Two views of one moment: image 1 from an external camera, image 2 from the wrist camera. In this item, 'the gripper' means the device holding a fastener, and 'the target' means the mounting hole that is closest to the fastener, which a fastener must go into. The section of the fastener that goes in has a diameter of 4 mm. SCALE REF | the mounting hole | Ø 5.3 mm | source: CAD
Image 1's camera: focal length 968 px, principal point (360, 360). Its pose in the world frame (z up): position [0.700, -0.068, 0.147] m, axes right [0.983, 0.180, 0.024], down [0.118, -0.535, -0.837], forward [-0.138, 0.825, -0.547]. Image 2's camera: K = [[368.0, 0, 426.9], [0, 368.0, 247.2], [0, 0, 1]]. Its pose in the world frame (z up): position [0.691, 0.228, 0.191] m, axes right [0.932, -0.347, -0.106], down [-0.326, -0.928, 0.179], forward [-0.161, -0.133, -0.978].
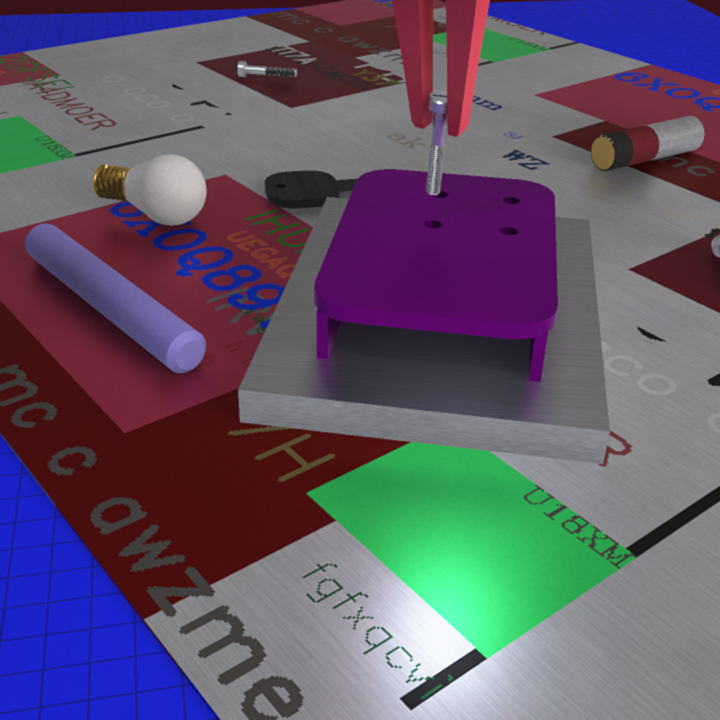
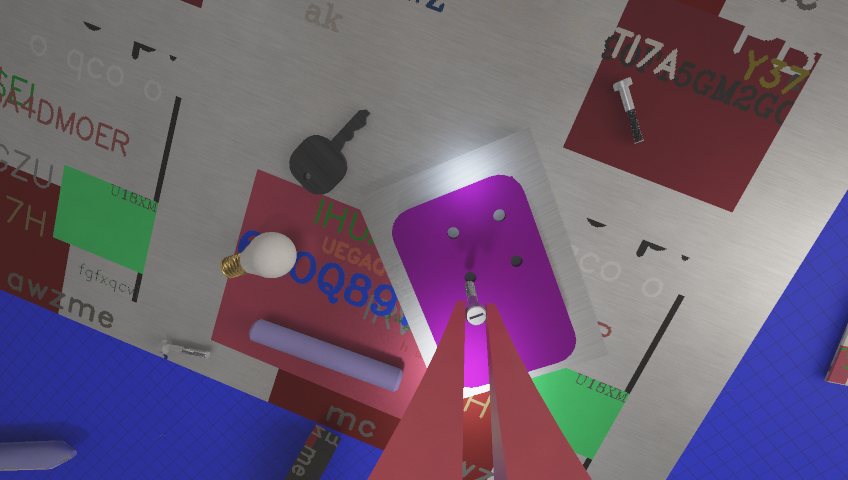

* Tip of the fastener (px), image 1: (432, 191)
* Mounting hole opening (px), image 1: (433, 224)
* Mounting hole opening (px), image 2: (470, 277)
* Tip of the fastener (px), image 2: (469, 284)
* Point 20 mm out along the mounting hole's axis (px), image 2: (470, 290)
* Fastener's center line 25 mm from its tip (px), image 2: (475, 311)
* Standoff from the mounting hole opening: 10 mm
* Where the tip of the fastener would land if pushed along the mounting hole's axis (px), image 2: (469, 278)
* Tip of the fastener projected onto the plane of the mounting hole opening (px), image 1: (430, 224)
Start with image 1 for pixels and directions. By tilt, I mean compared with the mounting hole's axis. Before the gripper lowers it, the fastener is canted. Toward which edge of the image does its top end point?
Right
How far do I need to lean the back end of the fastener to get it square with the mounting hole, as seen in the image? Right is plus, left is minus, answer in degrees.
-2°
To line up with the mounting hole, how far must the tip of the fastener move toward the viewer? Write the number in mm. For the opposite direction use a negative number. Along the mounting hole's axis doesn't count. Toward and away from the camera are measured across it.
0
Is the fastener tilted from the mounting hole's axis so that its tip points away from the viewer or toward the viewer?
Away
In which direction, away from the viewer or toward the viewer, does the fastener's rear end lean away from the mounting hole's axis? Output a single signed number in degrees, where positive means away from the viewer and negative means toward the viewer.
-8
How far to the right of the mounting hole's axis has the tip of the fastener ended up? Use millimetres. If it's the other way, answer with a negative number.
-1
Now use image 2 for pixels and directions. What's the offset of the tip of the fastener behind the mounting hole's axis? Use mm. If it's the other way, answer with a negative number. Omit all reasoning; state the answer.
1
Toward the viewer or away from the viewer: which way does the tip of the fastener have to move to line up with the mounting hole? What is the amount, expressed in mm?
Toward, 1 mm
